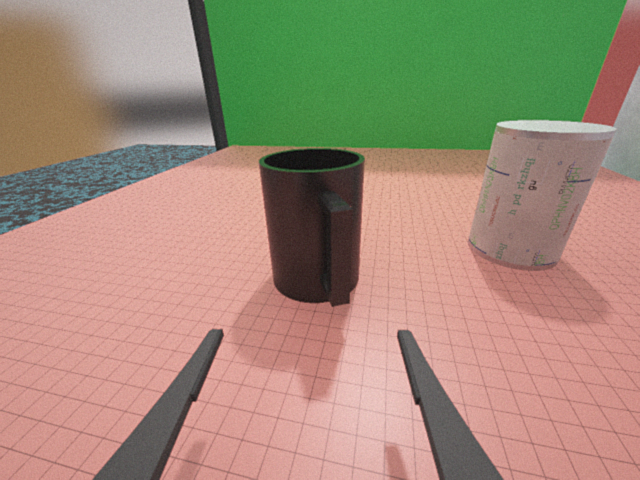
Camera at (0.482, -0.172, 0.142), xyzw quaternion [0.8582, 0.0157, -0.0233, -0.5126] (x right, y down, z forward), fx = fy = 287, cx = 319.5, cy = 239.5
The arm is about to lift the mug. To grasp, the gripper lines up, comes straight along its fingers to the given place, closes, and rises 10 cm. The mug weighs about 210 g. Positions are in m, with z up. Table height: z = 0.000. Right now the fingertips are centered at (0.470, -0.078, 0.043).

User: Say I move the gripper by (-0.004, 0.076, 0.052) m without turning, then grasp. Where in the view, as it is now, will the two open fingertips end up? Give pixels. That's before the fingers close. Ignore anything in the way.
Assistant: (244, 174) and (375, 172)

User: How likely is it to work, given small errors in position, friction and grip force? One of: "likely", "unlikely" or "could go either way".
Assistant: unlikely
